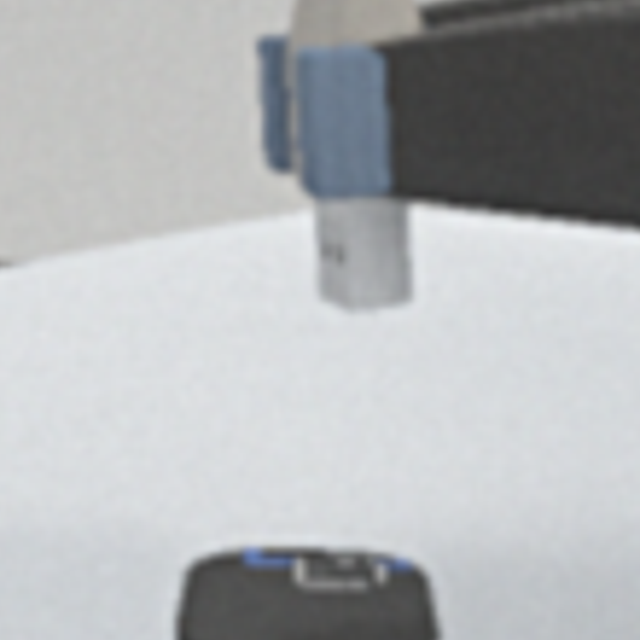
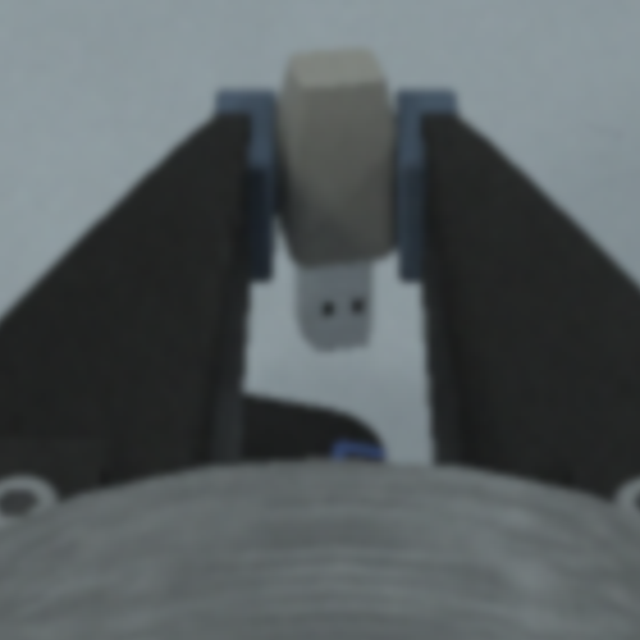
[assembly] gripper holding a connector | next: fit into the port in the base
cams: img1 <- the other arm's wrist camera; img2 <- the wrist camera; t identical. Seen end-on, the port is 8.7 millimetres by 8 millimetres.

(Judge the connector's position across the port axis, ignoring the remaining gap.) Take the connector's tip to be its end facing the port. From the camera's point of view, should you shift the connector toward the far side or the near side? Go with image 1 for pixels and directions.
The near side

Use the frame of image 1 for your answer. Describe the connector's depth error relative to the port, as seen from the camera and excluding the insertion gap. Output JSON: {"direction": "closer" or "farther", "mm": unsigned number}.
{"direction": "farther", "mm": 3}

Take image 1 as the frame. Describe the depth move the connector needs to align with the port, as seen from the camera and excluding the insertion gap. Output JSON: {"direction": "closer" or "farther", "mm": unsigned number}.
{"direction": "closer", "mm": 3}

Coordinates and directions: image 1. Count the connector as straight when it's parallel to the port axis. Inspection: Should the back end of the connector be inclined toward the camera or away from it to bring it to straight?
The back end should be inclined 3.9° away from the camera.

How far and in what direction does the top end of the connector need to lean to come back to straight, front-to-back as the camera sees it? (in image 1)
3.9° away from the camera

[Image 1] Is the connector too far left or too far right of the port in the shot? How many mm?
Right, 2 mm

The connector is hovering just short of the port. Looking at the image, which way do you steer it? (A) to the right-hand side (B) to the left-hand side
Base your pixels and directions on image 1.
B

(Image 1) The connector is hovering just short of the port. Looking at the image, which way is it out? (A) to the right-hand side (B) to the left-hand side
A

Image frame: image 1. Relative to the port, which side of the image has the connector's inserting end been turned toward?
Right

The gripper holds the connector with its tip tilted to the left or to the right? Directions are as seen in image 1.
The tip is tilted to the right.
